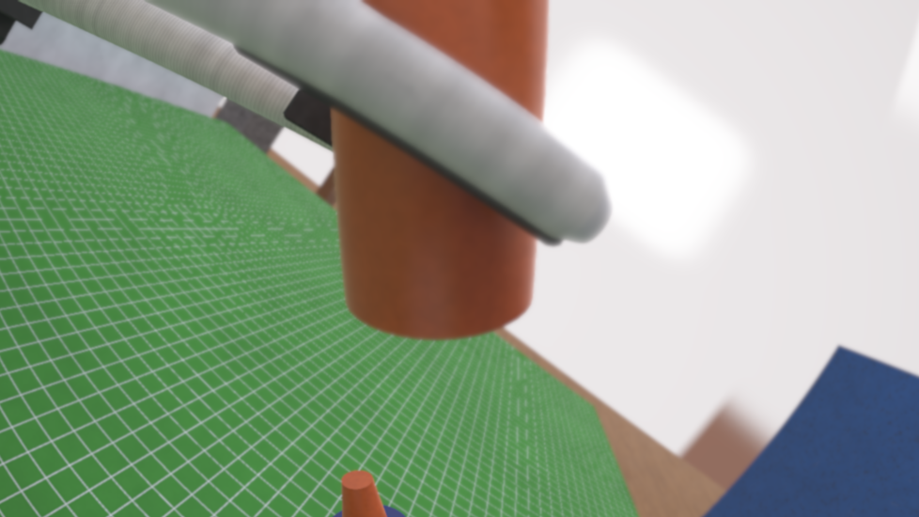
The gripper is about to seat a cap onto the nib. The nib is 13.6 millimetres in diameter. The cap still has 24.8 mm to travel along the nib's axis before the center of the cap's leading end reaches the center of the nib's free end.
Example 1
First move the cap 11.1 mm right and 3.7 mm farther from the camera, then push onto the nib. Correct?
No. That move goes the wrong way. Swing the cap's rear end 12.1 deg farther from the camera, pivoting on its leading end. Shift the cap 11.1 mm left and 3.7 mm farther from the camera. Then guide it straight on.
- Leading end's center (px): (438, 292)
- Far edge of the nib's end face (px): (357, 470)
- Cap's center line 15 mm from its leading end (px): (438, 142)
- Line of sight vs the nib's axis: 53.3 deg
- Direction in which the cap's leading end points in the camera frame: [-0.02, 0.92, 0.40]
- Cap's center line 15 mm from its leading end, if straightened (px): (435, 142)
